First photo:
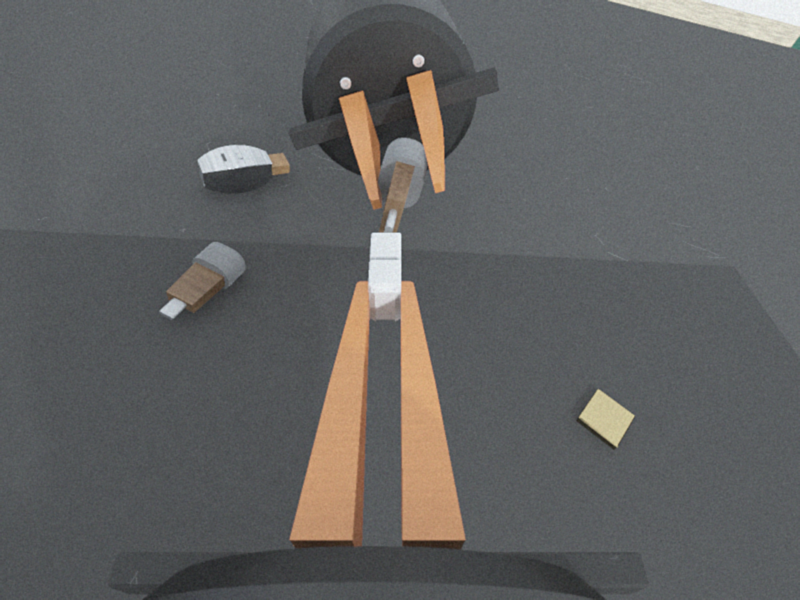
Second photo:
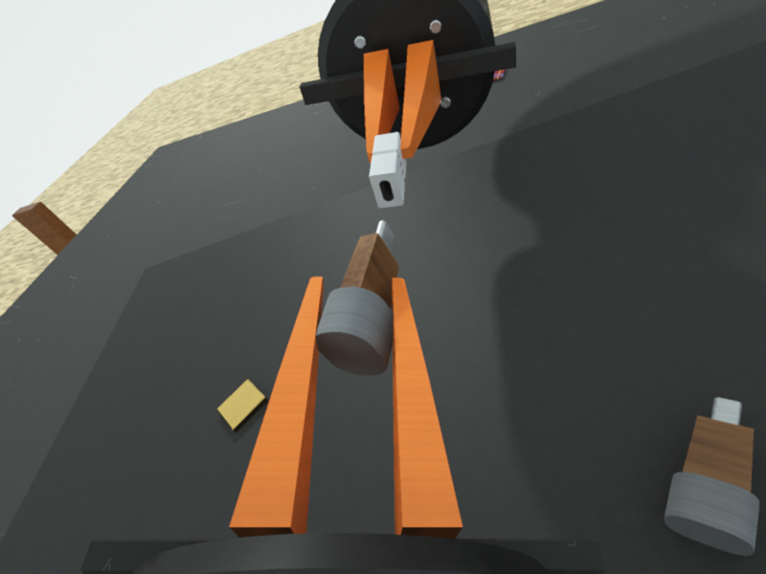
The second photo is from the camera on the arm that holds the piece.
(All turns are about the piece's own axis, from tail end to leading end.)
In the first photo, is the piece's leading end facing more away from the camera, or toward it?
toward

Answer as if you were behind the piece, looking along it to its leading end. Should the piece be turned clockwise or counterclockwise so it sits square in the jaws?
clockwise

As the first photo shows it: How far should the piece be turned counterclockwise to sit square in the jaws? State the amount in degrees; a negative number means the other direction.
28

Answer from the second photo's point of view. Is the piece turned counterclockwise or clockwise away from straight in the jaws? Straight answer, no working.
counterclockwise
